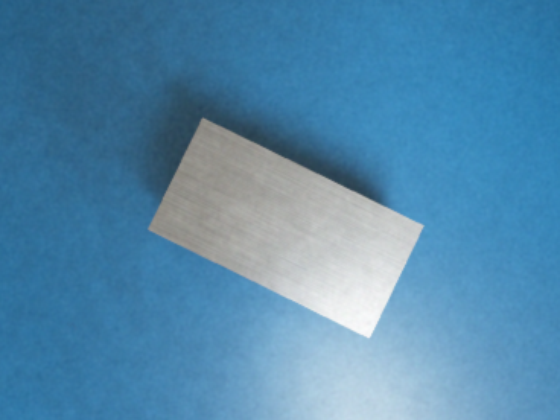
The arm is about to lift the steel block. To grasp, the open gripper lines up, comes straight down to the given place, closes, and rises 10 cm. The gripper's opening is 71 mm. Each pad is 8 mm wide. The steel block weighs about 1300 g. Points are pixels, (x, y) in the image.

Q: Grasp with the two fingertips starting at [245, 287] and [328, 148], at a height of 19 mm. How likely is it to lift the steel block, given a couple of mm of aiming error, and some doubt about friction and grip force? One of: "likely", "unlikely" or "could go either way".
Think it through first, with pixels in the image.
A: Way in: clear.
The fingers overlap it by 15 mm from their tips.
Width at the pads: 50 mm
Once gripped, the pads press on it about 5° from head-on.
Weight: about 1300 g
Center of mass: [282, 222], 1 mm horizontally from the middle of where it's gripped
The pads can hold that.
Answer: likely
